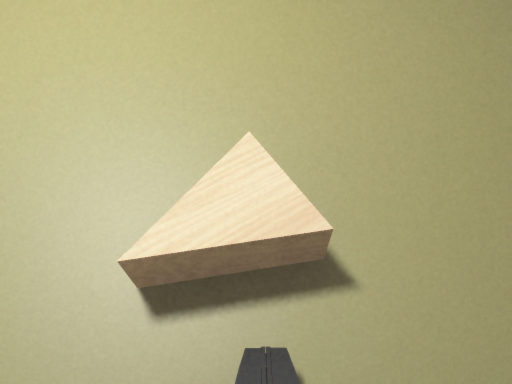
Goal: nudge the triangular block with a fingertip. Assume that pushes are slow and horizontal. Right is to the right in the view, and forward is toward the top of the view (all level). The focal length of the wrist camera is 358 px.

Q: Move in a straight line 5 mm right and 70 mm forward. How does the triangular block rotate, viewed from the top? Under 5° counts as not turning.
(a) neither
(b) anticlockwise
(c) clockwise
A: b
